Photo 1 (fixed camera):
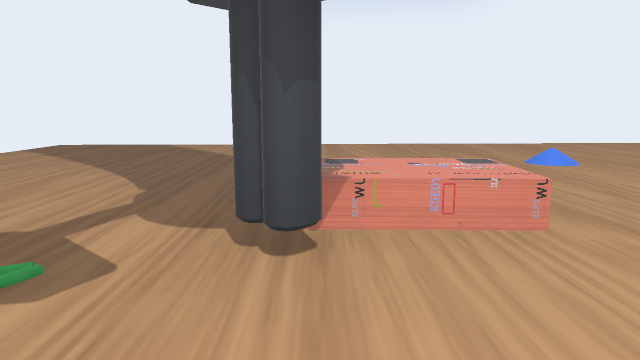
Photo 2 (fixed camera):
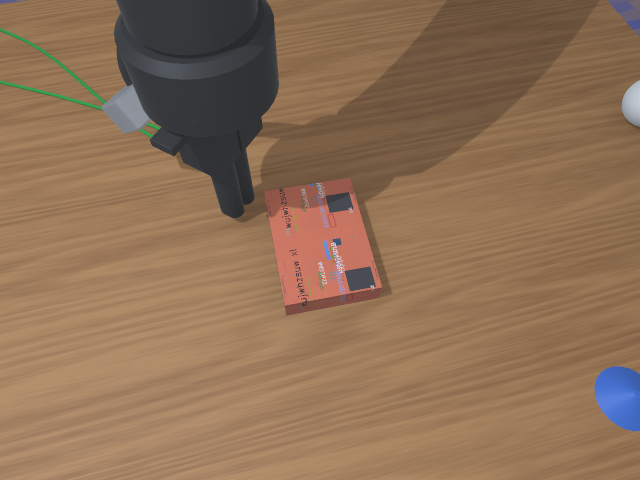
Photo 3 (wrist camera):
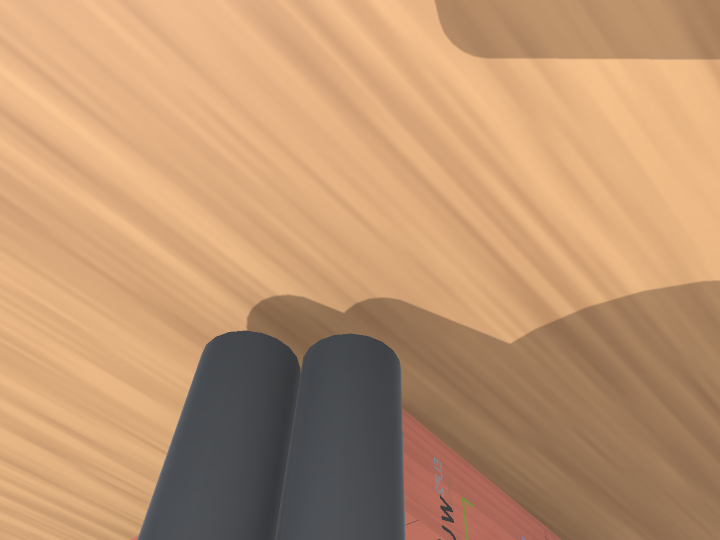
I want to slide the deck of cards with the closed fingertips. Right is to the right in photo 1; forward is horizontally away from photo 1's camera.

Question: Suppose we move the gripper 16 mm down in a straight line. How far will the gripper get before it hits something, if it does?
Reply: About 9 mm
